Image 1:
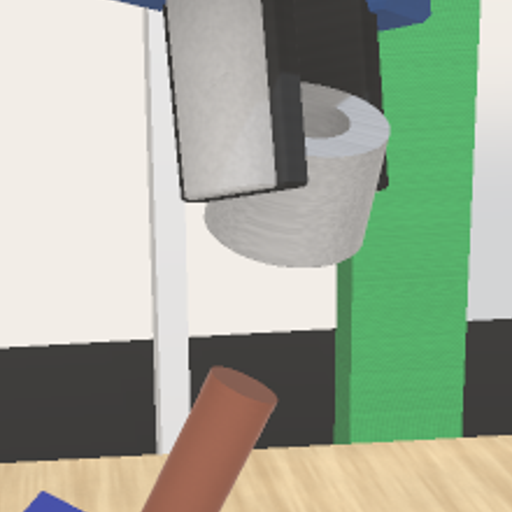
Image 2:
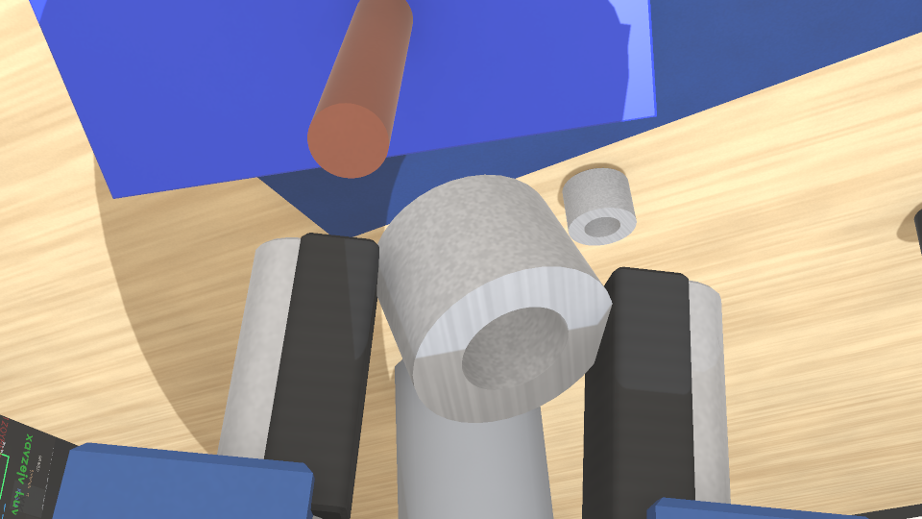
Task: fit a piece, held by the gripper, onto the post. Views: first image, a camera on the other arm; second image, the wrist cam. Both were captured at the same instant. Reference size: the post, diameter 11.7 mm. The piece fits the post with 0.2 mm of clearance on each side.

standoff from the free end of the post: 27.2 mm
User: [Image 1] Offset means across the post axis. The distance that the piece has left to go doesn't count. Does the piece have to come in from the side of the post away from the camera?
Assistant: No
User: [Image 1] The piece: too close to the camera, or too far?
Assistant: Too close
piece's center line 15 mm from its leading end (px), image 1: [304, 127]
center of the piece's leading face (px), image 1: [283, 227]
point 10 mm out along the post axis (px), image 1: [272, 328]
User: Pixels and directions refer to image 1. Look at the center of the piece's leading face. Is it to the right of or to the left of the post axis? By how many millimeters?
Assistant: left, 5.4 mm
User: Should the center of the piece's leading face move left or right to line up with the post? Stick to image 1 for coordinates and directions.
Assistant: right
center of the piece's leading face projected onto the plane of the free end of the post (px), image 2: [465, 155]
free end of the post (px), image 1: [244, 384]
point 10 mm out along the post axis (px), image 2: [339, 172]
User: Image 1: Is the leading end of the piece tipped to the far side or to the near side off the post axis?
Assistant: far side
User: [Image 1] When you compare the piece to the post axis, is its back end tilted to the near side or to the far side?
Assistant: near side
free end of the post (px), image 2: [348, 141]
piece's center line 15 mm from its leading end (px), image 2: [510, 340]
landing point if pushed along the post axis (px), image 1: [200, 395]
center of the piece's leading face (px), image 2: [463, 253]
